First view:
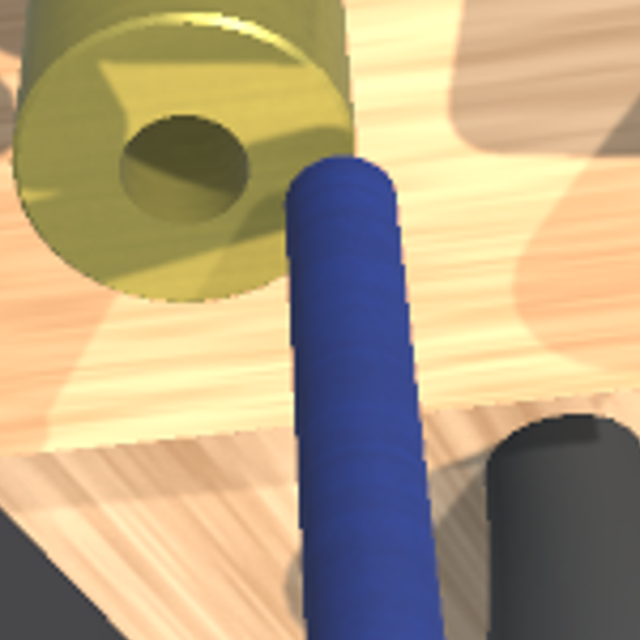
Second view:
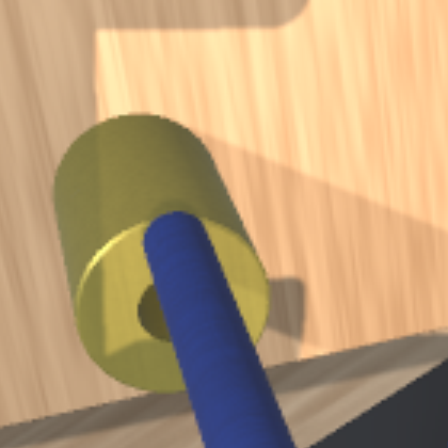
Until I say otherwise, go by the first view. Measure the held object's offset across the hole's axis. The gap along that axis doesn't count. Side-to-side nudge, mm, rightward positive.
-9.8 mm
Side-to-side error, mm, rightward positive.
9.8 mm
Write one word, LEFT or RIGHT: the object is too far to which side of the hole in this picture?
RIGHT
